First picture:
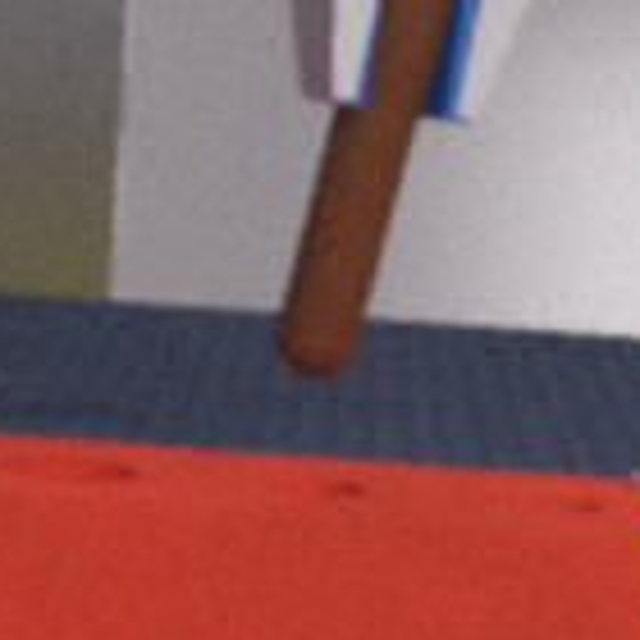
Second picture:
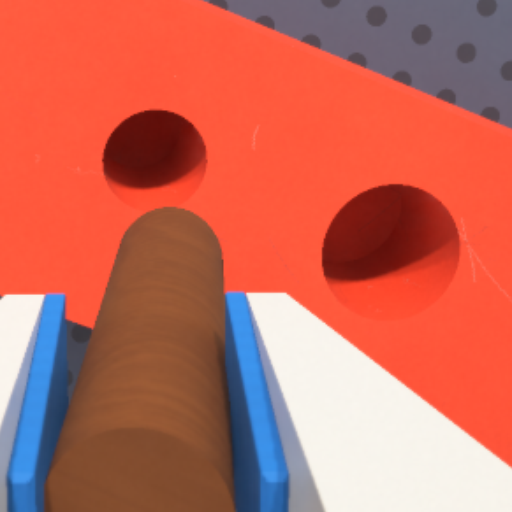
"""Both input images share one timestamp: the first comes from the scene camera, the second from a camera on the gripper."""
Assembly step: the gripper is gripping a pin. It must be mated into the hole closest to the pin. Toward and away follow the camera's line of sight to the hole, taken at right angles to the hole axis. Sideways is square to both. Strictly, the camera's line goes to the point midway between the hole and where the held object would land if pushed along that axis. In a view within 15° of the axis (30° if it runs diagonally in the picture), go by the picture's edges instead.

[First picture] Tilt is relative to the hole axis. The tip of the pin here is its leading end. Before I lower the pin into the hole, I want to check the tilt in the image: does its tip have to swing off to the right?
Yes
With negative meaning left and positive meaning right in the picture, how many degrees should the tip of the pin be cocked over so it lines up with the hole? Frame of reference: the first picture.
10.7°
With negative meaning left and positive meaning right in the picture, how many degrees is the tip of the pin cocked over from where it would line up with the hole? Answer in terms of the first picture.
-10.7°
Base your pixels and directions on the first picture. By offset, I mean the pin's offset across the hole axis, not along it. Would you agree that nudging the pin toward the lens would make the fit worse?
No
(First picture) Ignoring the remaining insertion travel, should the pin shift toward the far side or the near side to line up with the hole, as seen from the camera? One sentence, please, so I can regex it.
It should shift toward the near side.
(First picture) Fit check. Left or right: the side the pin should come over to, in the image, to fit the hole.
Right
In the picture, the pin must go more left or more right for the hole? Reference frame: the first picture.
More right
